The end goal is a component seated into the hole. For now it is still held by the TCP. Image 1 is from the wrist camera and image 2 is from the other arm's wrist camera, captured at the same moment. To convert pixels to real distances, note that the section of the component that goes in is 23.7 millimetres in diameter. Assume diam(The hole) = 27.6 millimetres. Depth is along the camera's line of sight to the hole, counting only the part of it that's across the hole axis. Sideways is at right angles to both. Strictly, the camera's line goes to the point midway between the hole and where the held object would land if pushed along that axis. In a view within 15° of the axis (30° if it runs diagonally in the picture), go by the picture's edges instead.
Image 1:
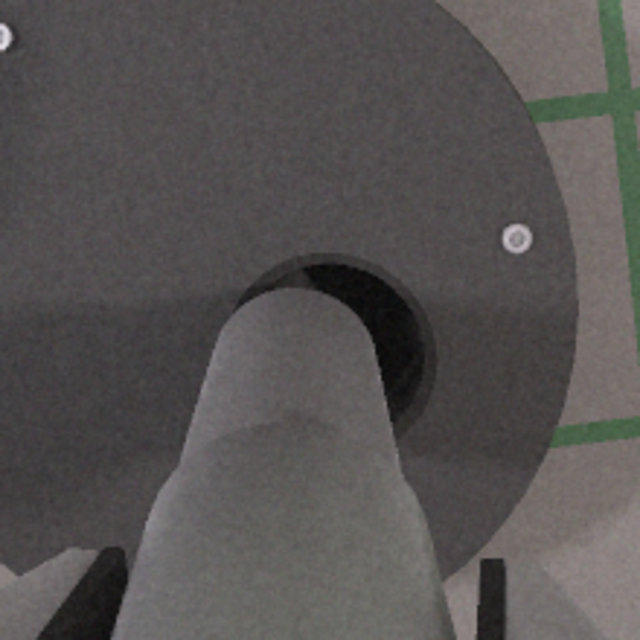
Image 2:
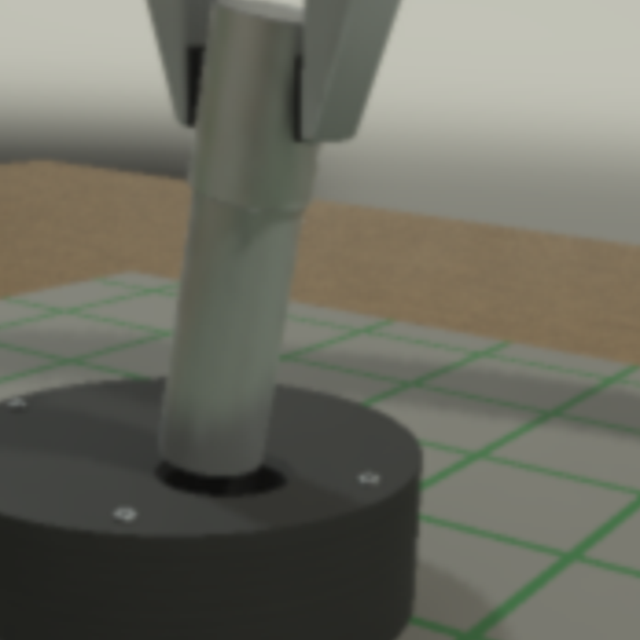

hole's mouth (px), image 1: (329, 358)
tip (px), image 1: (294, 368)
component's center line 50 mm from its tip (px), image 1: (289, 508)
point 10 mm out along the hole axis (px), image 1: (318, 379)
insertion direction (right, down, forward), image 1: [0.02, -0.24, 0.97]
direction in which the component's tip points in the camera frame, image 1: [-0.15, -0.23, 0.96]
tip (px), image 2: (210, 451)
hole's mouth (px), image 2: (225, 472)
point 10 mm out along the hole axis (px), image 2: (226, 430)
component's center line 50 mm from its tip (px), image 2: (242, 242)
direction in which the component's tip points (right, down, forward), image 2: [-0.19, 0.91, 0.37]
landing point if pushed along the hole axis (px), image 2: (210, 467)
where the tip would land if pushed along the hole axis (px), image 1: (299, 361)

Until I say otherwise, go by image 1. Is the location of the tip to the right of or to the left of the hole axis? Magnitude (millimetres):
left, 3.6 mm

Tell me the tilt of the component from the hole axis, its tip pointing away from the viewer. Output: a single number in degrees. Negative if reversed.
+5

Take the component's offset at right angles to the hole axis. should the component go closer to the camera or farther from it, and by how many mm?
closer to the camera, 2.7 mm

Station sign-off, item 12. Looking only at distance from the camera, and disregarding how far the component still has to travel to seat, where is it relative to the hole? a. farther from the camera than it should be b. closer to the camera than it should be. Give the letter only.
a

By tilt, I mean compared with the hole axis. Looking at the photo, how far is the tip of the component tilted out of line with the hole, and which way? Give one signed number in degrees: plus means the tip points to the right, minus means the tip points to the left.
-8°

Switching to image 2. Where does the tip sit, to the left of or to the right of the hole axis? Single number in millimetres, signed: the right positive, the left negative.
-3.4
